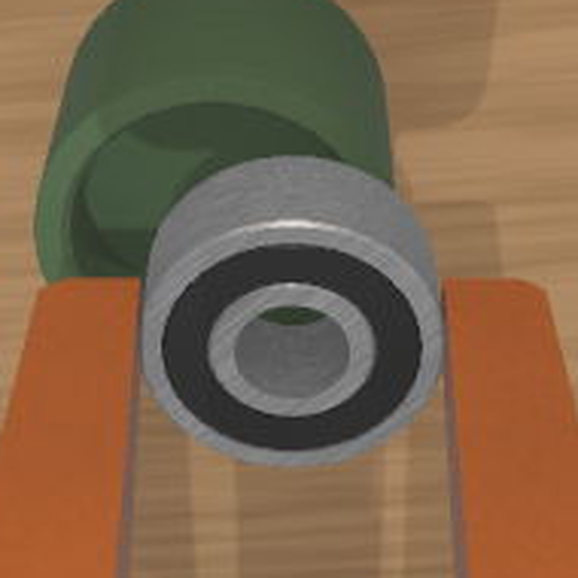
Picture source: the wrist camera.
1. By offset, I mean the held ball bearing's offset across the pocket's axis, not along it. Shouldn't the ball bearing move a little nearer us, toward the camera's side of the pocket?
Yes

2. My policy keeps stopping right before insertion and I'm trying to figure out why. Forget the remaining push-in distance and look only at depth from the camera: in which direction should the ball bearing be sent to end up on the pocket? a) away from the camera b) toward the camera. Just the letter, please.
b

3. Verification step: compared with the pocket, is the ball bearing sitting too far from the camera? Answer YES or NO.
YES

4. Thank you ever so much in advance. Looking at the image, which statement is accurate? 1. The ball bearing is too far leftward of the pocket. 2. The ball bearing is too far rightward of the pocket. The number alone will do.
2

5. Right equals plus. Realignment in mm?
-5.7 mm
